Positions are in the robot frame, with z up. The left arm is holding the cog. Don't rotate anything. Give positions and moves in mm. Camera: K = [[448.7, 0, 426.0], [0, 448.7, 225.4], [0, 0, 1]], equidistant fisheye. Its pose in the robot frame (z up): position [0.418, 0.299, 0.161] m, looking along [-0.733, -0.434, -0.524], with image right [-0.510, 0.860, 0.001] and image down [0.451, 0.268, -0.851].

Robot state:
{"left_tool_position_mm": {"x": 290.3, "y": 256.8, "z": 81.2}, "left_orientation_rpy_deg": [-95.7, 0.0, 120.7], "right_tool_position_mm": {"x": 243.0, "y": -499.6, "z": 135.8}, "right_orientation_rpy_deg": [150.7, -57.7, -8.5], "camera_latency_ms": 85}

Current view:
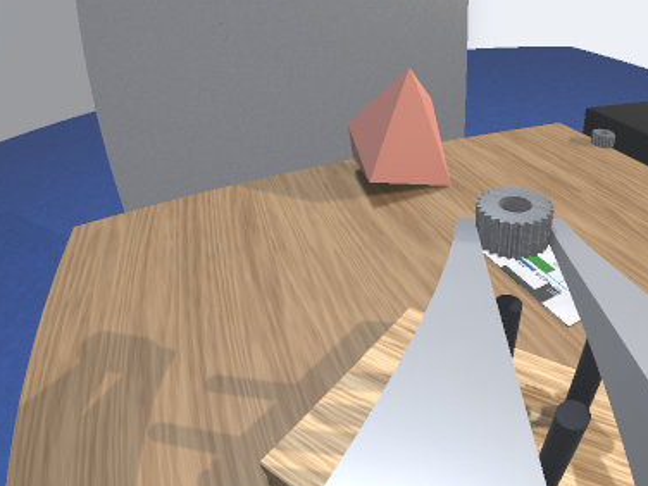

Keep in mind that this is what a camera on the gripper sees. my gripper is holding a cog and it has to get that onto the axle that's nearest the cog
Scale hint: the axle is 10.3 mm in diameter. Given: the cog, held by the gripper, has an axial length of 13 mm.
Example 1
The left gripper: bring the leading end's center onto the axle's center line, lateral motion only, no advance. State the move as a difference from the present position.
{"x": 7.2, "y": 4.0, "z": 0.0}
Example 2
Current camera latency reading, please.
85 ms
